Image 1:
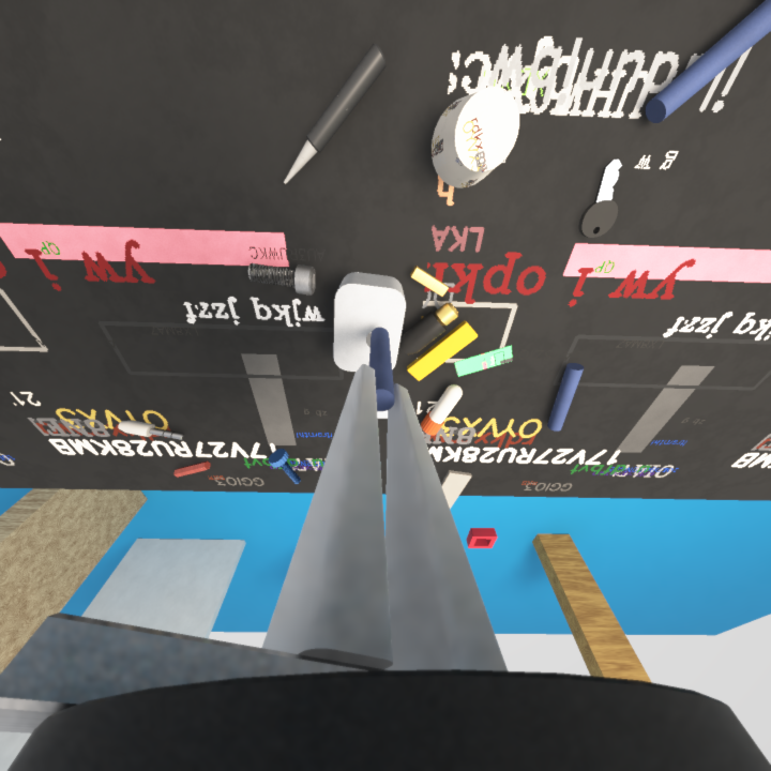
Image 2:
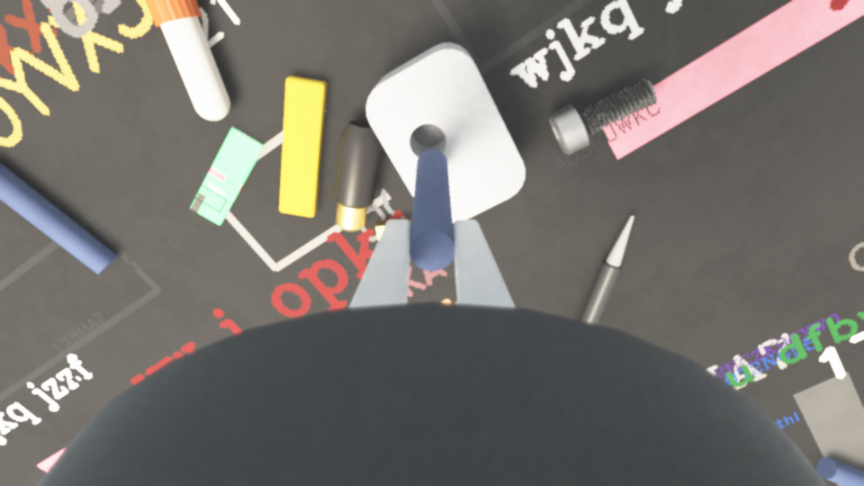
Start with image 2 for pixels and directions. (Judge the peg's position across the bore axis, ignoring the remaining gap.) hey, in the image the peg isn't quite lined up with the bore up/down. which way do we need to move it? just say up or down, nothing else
up

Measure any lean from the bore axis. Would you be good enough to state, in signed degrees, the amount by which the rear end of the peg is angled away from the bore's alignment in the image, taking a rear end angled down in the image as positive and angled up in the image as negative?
+2°

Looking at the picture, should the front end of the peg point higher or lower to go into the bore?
lower

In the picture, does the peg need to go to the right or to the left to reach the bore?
It needs to go to the left.

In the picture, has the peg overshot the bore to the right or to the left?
It has overshot to the right.

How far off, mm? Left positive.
-2 mm
